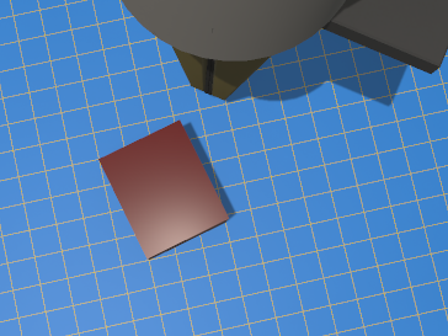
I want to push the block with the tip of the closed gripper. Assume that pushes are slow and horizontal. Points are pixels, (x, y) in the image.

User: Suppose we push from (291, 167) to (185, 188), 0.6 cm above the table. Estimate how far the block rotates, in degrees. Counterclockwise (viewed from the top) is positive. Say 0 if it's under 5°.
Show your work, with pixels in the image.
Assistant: In the image, it goes mostly left.
The center of mass is at (164, 192).
The push's line passes through the center of mass.
Pushing left, through the center of mass, slides it with almost no turn.
Answer: 0
